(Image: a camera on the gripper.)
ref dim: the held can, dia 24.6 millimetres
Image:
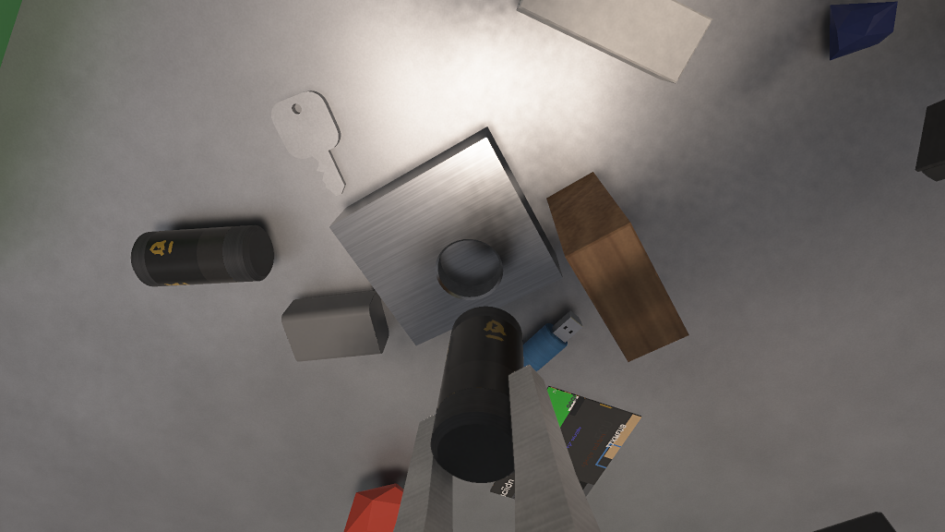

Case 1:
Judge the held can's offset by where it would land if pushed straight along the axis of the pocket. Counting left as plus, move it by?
8 mm

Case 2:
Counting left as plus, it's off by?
-8 mm

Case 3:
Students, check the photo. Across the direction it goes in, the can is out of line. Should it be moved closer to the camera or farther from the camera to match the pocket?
Closer

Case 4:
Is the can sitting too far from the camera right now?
Yes
